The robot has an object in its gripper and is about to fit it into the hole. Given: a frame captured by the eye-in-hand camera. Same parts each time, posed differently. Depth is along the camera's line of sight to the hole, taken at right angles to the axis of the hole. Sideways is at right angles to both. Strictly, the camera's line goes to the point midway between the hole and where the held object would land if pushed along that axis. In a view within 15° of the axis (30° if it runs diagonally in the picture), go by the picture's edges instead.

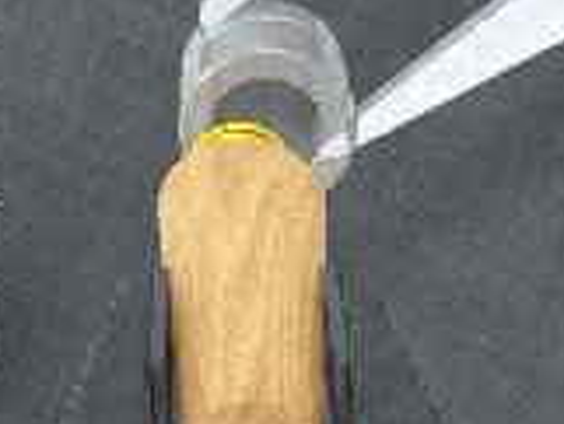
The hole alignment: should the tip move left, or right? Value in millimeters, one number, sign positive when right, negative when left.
4.5
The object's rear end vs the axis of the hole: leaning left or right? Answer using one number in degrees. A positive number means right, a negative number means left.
0
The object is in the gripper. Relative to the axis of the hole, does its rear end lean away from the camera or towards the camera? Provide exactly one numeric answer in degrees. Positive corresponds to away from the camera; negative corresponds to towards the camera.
3
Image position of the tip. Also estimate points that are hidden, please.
(239, 167)
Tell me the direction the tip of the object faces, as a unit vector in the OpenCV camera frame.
[0.08, -0.33, 0.94]
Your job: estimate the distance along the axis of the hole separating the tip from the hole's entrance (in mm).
7.4

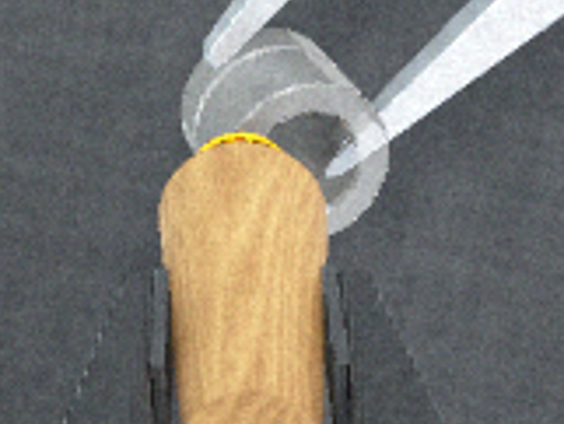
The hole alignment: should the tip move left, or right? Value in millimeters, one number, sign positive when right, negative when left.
9.1
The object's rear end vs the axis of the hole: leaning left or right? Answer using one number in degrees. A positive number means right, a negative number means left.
-13
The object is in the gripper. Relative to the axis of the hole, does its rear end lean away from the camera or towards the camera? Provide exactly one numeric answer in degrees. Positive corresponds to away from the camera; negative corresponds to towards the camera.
-10
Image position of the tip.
(240, 177)
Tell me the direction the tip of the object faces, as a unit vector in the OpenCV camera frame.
[0.09, -0.28, 0.96]
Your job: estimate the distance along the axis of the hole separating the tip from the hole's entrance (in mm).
2.2

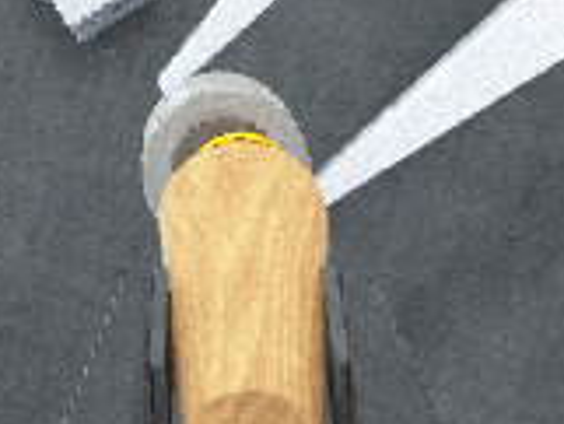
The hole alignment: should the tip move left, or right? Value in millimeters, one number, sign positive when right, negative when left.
-1.4
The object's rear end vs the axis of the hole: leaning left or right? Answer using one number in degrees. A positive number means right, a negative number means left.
-2
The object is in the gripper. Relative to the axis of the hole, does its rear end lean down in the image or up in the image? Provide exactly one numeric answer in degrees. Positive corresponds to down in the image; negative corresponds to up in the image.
17
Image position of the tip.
(240, 177)
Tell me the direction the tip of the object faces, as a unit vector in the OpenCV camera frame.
[0.09, -0.28, 0.96]
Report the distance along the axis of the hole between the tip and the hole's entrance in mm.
Hard to tell from nearly end-on: probably 7 to 31 mm. A side view would settle it.

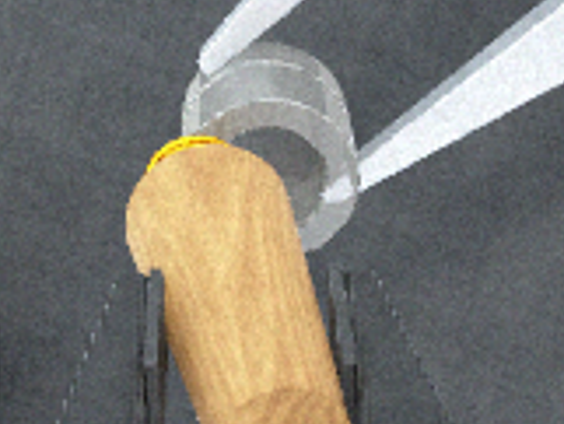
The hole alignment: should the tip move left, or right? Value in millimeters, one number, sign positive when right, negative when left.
11.2
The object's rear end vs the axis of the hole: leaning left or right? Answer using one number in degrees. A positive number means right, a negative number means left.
10
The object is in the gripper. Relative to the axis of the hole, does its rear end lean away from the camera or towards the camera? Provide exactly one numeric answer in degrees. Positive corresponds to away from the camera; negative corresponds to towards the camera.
0
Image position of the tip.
(194, 180)
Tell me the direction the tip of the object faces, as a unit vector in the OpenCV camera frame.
[-0.08, -0.27, 0.96]
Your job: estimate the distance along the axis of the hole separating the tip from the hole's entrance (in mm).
3.8

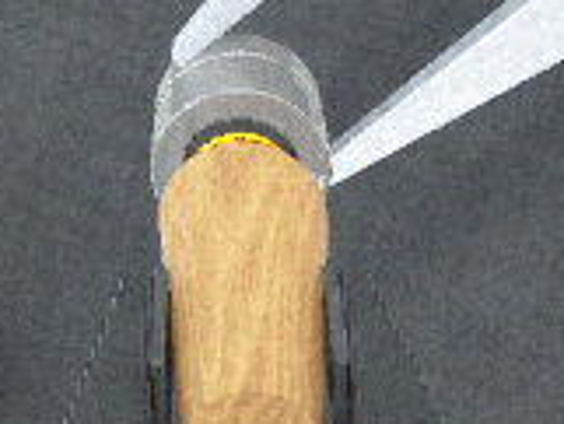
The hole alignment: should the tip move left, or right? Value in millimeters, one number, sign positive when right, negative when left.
0.0
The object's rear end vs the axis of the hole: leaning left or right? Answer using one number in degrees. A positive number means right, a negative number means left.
0
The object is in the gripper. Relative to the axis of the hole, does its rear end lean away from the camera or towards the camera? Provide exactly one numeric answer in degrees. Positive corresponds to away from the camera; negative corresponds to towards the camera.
0
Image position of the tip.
(240, 177)
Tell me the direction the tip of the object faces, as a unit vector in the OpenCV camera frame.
[0.09, -0.28, 0.96]
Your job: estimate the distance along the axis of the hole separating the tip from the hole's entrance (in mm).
1.4

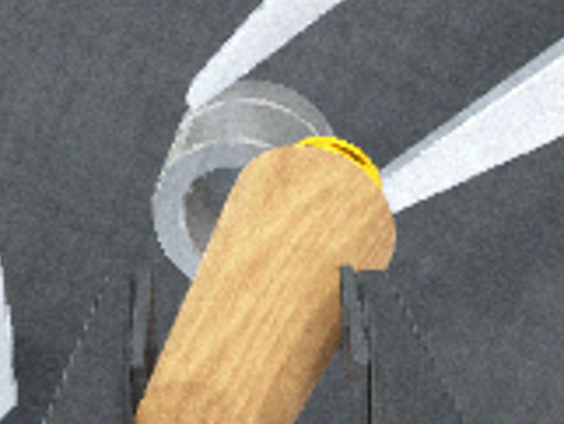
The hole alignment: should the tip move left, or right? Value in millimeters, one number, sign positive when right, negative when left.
-12.1
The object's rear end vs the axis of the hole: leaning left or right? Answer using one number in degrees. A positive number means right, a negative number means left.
-9
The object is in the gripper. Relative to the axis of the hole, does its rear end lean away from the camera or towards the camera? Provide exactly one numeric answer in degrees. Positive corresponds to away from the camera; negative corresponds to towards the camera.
2
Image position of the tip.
(330, 183)
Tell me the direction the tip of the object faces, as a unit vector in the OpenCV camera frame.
[0.38, -0.27, 0.88]
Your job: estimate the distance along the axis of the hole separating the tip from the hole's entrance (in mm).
2.3

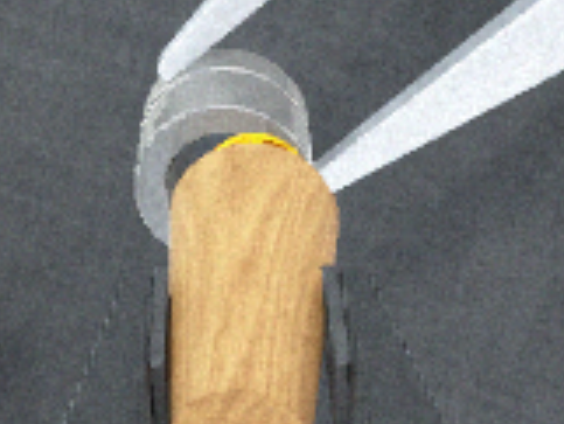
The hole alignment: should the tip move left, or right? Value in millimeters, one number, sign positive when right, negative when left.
-4.8
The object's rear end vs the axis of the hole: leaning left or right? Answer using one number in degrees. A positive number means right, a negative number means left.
-2
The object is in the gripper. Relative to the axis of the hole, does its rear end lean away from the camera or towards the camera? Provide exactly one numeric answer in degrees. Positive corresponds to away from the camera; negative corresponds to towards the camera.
0
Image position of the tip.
(256, 178)
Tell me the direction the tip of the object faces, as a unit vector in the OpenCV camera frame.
[0.15, -0.28, 0.95]
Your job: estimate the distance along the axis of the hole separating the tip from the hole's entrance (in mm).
1.1
